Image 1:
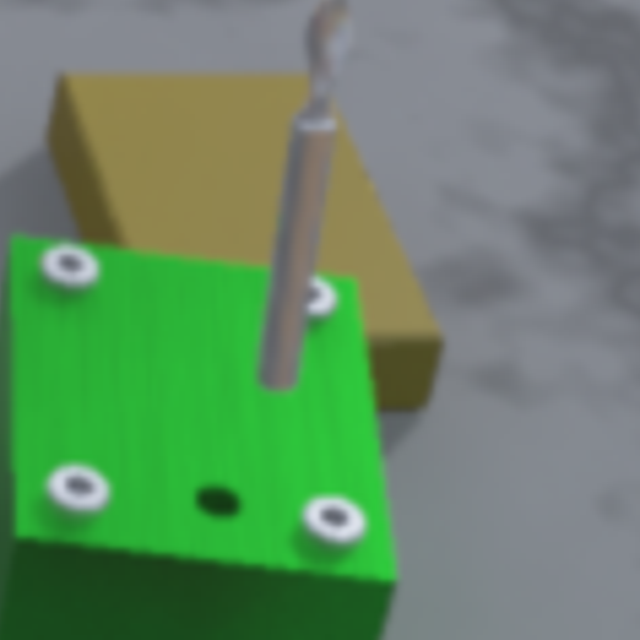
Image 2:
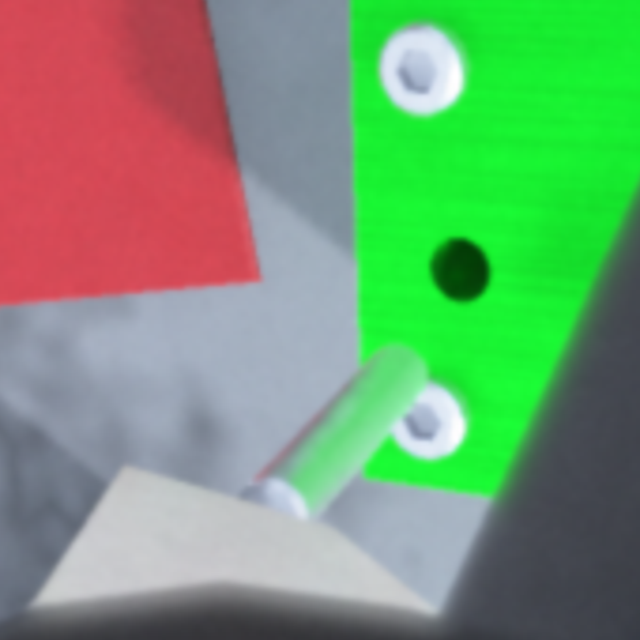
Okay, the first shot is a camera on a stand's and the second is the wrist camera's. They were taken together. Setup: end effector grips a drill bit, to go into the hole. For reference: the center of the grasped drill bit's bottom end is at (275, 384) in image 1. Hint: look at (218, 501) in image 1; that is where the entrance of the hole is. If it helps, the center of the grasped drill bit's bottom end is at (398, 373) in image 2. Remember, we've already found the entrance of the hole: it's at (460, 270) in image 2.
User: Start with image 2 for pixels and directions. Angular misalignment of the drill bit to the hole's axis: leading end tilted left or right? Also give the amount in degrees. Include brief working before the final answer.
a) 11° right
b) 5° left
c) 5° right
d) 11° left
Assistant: Leading end at (398, 373)
20 mm back along its center line: (303, 479)
If it were straight, that would be at (237, 484)
The difference has a component of 63.1 px right
At about 16.52 px/mm, that's 63.1 / 16.52 = 3.8 mm
Its back end leans asin(3.8 / 20) = 11° that way, so its leading end points left
So: d
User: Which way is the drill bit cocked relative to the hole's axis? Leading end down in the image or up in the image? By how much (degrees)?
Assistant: 3° down
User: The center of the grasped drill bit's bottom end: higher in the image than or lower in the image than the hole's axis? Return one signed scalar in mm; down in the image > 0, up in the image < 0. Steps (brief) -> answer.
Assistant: Leading end at (398, 373), hole at (460, 270)
Gap along the axis ≈ 12.6 mm
Pushed straight in, it lands at (482, 315)
Its miss has a component of 41.1 px down in the image
Scale that way ≈ 14.68 px/mm
Offset = 41.1 / 14.68 = 2.8 mm
So: 2.8
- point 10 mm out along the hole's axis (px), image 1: (238, 415)
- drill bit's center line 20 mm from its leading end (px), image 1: (305, 180)
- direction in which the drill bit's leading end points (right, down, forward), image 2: [0.34, -0.42, 0.84]
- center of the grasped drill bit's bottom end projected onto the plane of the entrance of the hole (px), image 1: (249, 493)
